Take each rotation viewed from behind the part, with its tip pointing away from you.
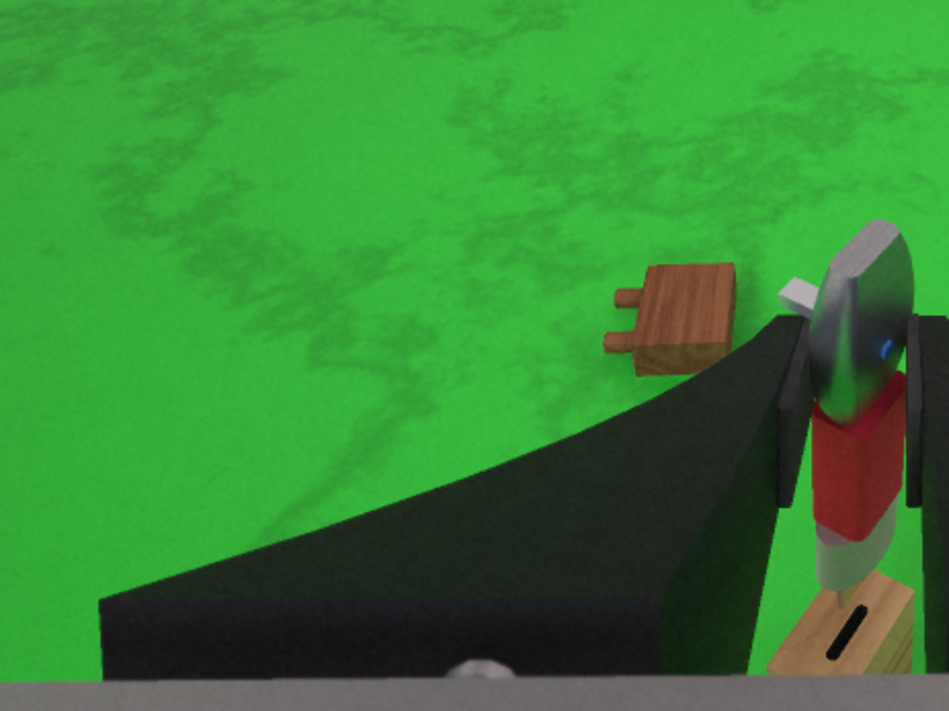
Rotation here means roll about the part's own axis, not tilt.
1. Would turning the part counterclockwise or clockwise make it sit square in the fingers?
Counterclockwise
